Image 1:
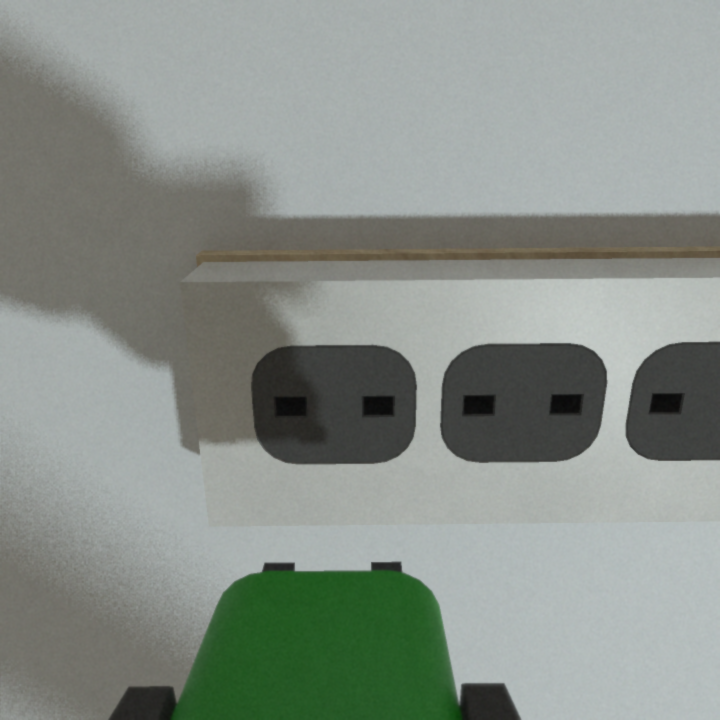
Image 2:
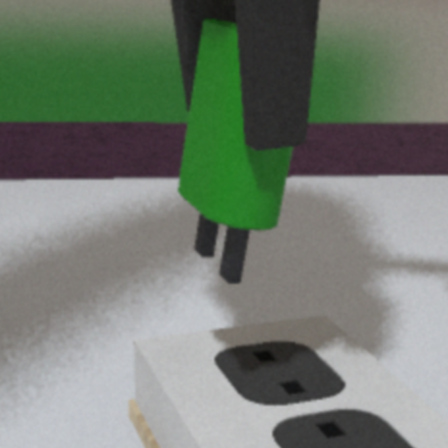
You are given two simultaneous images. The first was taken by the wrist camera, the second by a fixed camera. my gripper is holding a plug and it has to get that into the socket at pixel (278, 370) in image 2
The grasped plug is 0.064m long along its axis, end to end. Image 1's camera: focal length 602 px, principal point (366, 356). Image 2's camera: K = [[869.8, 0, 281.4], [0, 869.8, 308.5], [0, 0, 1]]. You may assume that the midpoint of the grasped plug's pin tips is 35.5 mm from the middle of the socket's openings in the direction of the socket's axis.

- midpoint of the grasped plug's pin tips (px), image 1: (333, 569)
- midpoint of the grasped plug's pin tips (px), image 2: (215, 267)
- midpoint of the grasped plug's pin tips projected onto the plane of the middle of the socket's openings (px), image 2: (214, 381)
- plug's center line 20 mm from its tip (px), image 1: (327, 631)
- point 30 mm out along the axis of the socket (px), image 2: (282, 277)
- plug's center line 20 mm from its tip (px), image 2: (227, 196)

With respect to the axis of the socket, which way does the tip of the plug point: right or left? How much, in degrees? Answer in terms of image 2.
8° left

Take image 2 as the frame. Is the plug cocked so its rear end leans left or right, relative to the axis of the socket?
right

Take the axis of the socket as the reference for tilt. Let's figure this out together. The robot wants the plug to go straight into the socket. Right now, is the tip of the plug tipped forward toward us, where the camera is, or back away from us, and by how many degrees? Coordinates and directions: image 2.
Forward toward us, 4 degrees.

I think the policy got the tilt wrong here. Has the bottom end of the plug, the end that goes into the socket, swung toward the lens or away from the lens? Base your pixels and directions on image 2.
toward
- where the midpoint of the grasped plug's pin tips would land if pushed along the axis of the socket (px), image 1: (339, 477)

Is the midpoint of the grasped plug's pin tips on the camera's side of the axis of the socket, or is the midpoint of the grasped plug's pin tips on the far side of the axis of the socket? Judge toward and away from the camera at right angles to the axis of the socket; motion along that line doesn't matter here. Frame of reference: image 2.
camera's side

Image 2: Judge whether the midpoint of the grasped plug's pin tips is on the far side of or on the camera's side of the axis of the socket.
camera's side
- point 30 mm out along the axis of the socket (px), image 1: (328, 470)
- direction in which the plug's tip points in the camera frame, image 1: [0.00, -0.20, 0.98]
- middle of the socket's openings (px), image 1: (334, 406)

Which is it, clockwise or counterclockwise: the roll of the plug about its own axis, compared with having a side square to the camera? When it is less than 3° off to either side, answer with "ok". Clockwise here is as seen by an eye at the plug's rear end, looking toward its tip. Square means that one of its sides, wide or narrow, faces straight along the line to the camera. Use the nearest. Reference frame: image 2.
counterclockwise
